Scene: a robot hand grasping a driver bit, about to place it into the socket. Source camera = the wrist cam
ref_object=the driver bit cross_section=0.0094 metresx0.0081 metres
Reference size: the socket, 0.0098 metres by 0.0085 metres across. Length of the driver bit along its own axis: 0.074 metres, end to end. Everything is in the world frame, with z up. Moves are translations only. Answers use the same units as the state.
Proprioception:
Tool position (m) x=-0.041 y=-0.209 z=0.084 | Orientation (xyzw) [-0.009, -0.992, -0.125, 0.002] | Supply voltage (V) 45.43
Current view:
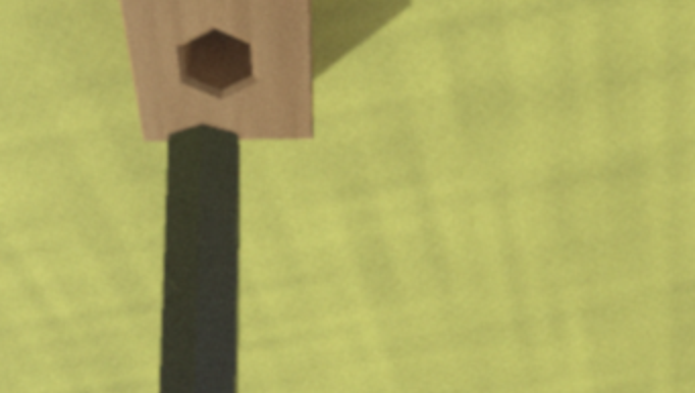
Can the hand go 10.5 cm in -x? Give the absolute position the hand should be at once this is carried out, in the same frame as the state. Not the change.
x=-0.146 y=-0.209 z=0.084

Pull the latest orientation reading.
[-0.009, -0.992, -0.125, 0.002]
